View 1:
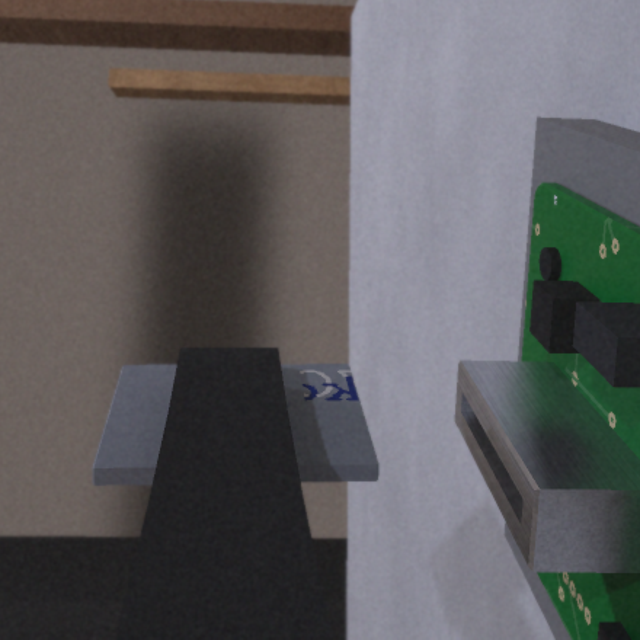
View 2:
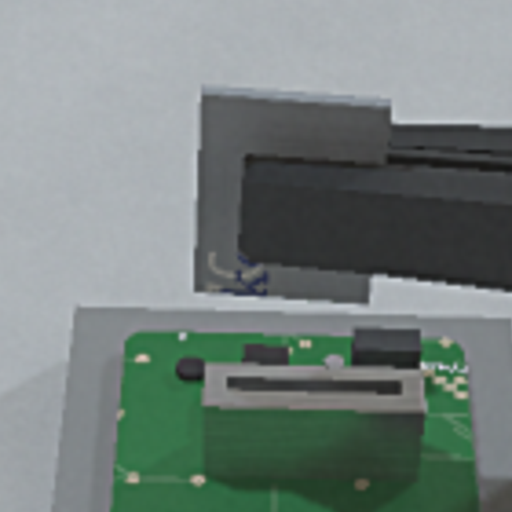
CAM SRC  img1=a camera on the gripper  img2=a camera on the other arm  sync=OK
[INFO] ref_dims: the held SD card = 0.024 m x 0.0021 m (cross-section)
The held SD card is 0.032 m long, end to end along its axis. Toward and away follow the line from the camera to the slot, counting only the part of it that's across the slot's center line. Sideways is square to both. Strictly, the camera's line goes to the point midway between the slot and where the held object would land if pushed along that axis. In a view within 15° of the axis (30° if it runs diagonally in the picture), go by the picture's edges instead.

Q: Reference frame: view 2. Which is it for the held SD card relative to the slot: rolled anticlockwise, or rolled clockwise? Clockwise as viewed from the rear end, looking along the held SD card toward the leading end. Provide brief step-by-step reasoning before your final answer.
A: Across its leading end, its midline runs from (193, 288) to (368, 301)
Matched to the slot, that would run from (193, 291) to (368, 298)
So it's rolled about 3° clockwise
Answer: clockwise
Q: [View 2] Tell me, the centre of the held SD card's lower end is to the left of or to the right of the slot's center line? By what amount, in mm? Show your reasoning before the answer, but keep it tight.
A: Leading end at (281, 294), slot at (314, 385)
Gap along the axis ≈ 14.9 mm
Pushed straight in, it lands at (277, 377)
Its miss has a component of 37.6 px to the left
Scale that way ≈ 7.08 px/mm
Offset = 37.6 / 7.08 = 5.3 mm
Answer: 5.3 mm left
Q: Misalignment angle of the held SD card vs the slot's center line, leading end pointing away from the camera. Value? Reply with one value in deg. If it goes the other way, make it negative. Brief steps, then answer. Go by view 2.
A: If it were straight, the held SD card would be seen about 52° from end-on
It's seen about 51° from end-on
Its rear end leans 52 - 51 = 1° nearer to the camera, so its leading end points further from the camera
Answer: 1
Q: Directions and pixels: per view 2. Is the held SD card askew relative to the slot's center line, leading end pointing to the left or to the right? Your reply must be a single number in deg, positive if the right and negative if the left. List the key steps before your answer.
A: Leading end at (281, 294)
30 mm back along its center line: (295, 109)
If it were straight, that would be at (290, 106)
The difference has a component of 5.3 px to the right
At about 7.93 px/mm, that's 5.3 / 7.93 = 0.7 mm
Its rear end leans asin(0.7 / 30) = 1° that way, so its leading end points to the left
Answer: -1
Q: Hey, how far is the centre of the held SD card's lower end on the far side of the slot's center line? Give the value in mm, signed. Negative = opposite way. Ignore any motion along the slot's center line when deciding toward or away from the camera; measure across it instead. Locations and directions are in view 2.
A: 1.2
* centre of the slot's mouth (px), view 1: (488, 449)
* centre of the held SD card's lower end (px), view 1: (362, 415)
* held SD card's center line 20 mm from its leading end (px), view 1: (205, 417)
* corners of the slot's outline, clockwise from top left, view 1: (462, 391), (523, 499), (521, 524), (460, 411)
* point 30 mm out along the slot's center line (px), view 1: (243, 446)
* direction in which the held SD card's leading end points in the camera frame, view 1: [1.00, 0.02, 0.07]
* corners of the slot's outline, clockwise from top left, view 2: (226, 376), (401, 381), (402, 394), (226, 390)
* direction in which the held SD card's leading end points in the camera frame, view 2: [-0.05, 0.71, 0.71]
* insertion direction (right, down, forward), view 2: [-0.02, 0.72, 0.70]
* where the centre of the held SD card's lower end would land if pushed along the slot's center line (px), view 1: (476, 417)
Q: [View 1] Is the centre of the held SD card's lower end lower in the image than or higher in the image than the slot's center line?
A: higher
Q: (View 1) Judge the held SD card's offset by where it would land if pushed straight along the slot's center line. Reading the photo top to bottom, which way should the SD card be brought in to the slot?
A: Toward the bottom
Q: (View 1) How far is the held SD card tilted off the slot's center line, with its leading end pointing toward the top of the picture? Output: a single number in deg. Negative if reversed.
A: 1
